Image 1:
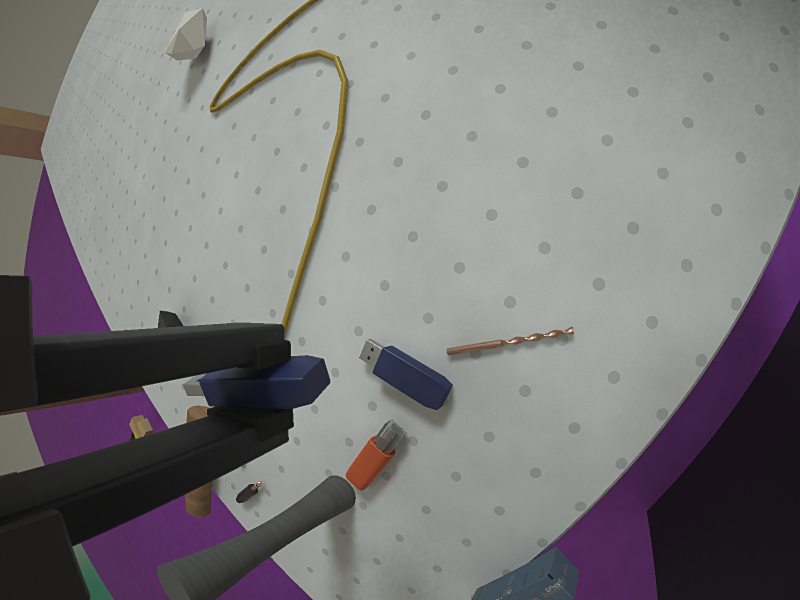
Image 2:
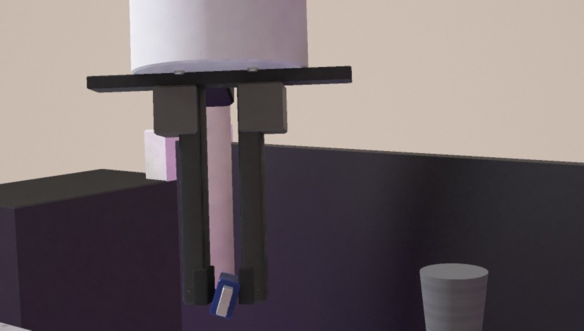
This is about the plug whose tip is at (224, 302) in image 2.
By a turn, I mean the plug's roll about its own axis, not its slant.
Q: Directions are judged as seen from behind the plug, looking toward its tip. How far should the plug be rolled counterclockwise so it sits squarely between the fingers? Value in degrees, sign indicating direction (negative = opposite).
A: -18
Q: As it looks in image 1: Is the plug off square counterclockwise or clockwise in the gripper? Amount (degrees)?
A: 18° counterclockwise
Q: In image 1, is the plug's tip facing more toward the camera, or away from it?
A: away
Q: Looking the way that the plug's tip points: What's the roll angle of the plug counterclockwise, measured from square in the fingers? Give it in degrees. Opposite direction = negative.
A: 18
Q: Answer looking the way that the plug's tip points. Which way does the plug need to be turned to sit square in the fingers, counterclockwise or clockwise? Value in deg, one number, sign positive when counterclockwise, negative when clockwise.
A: -18
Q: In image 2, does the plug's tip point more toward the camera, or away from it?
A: toward
